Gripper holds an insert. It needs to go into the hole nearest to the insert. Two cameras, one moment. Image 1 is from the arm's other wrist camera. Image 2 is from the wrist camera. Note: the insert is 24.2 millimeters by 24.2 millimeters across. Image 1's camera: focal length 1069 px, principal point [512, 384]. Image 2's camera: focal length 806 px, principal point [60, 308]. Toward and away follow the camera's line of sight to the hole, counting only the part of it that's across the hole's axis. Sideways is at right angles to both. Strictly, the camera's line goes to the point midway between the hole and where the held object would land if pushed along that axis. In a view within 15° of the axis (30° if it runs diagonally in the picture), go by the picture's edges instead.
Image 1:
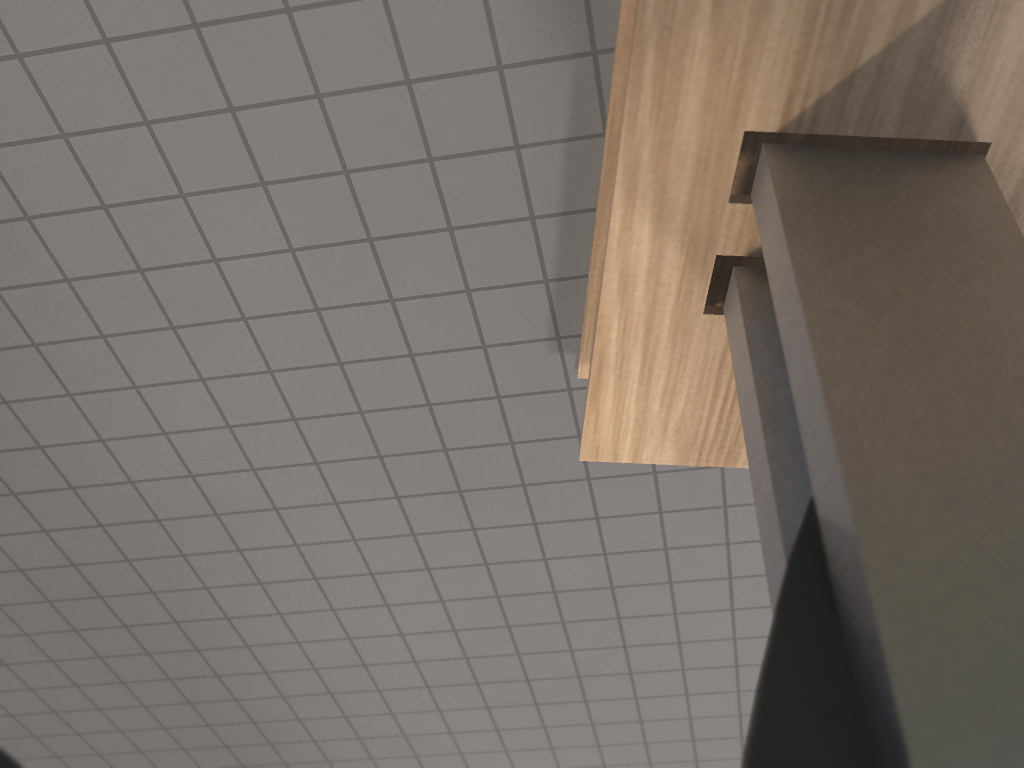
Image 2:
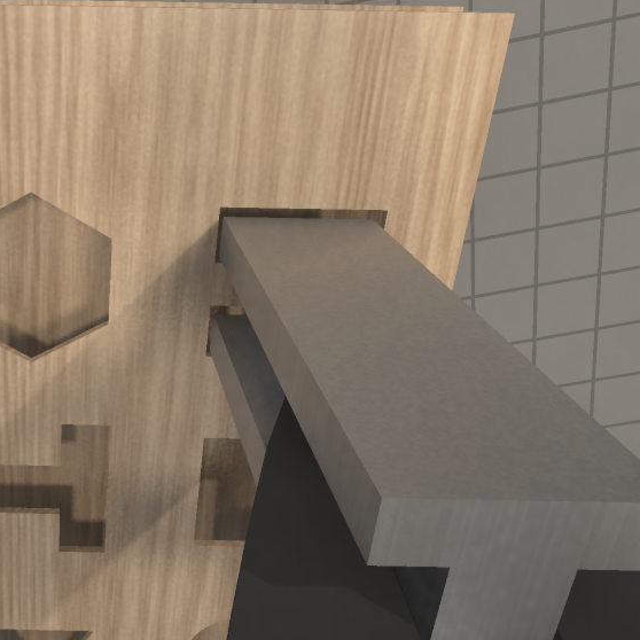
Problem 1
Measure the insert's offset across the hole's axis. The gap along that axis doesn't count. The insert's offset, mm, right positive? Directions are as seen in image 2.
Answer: -1 mm
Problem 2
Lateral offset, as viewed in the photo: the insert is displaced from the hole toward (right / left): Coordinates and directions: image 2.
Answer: Left
